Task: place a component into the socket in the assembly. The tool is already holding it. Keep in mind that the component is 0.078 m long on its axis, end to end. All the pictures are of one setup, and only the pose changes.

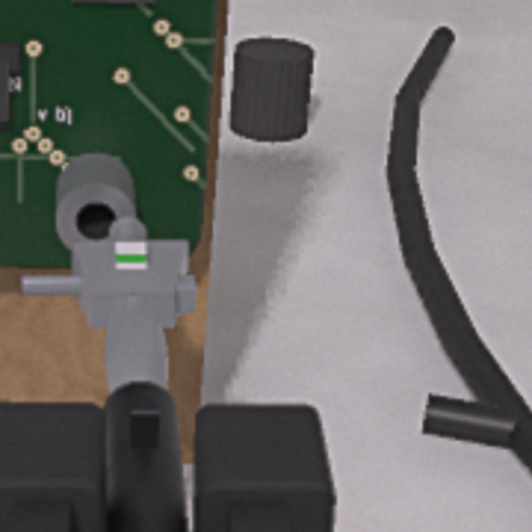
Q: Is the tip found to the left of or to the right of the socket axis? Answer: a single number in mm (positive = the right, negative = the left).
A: 3.9

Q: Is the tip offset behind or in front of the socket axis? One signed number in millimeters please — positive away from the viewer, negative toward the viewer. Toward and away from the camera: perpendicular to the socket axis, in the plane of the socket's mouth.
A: 0.8

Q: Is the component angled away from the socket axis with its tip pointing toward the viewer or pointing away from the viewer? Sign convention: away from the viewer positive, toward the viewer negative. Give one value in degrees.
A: 0

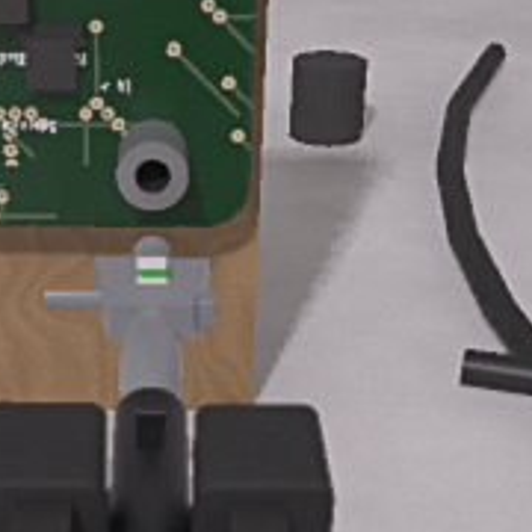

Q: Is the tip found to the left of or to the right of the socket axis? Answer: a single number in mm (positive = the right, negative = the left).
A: 0.0

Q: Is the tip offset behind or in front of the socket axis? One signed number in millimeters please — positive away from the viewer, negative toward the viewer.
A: 0.0

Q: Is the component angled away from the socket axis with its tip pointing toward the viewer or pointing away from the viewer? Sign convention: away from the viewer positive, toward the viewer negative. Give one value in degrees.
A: 0

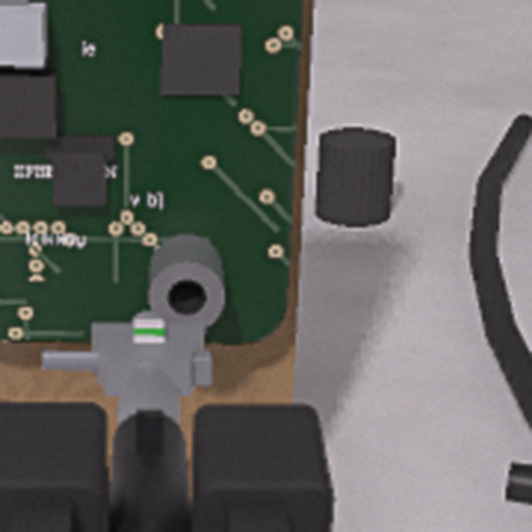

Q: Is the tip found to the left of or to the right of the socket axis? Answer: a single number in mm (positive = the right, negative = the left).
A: -5.1

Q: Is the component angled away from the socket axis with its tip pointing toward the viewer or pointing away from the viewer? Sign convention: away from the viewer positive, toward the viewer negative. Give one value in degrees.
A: 8

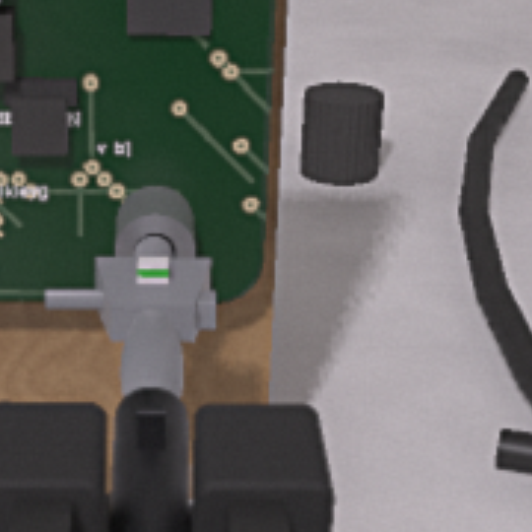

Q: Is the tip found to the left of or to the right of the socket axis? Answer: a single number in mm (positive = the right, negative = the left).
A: -0.2

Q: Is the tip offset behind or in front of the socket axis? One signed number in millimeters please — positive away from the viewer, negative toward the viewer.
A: 0.0

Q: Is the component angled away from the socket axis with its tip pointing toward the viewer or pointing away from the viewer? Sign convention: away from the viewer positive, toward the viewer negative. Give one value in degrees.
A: 0

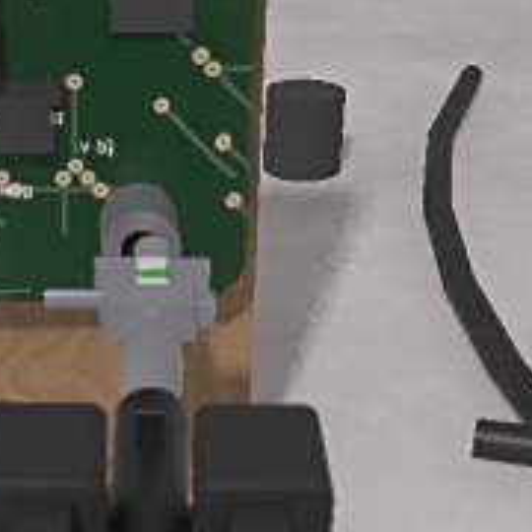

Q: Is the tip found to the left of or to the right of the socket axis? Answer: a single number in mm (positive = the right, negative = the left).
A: 1.3

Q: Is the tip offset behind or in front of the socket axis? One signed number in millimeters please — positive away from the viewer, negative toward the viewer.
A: -0.1

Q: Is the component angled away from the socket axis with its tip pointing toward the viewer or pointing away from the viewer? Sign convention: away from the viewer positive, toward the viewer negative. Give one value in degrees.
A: 0

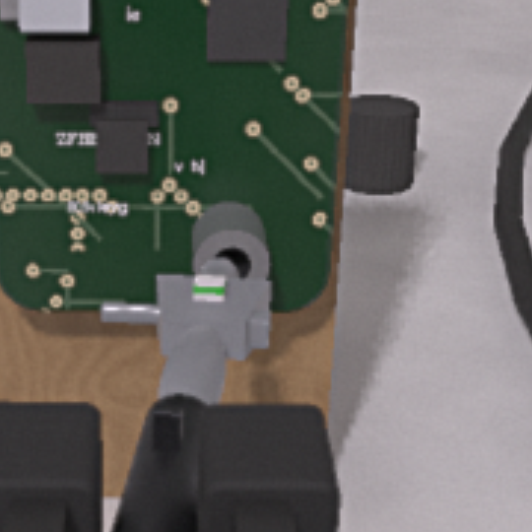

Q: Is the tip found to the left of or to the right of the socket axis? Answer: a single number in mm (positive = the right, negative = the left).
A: -1.7

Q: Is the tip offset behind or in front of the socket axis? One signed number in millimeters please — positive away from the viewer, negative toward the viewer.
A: -3.5

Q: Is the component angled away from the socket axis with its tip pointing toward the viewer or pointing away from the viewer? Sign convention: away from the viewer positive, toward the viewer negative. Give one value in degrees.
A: 3

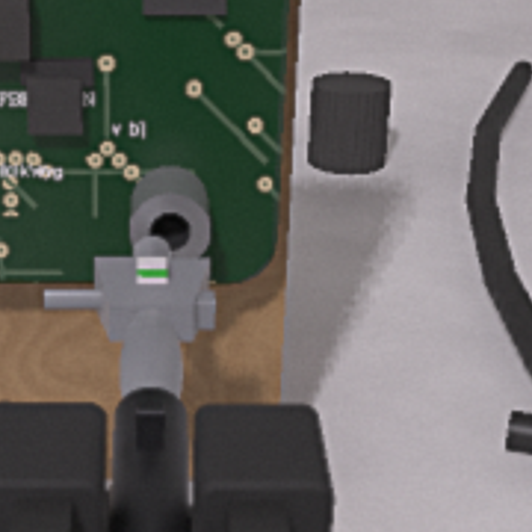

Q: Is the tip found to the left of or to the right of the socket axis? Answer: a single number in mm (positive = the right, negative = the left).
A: -2.3

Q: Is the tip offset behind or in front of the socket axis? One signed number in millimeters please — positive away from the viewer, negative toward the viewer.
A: 1.8

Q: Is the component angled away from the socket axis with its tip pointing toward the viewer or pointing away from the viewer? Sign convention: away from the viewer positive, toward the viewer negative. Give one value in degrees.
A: 0

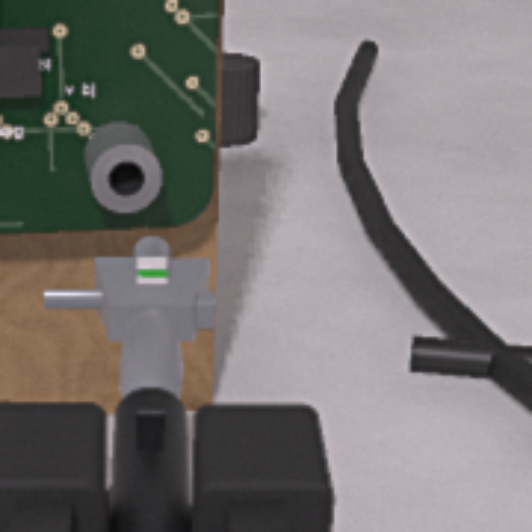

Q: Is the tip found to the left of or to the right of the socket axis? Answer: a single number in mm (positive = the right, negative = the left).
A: 0.0

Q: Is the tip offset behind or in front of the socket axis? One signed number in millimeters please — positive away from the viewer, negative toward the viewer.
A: 0.0
